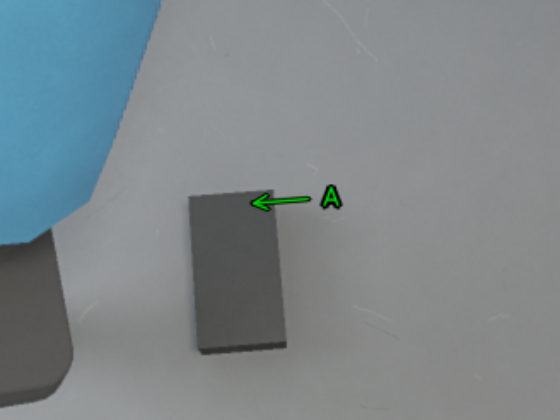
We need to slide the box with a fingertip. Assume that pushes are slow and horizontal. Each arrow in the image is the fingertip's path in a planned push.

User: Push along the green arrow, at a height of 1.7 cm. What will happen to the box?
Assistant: It slides, and turns counterclockwise by about 15° (seen from above).
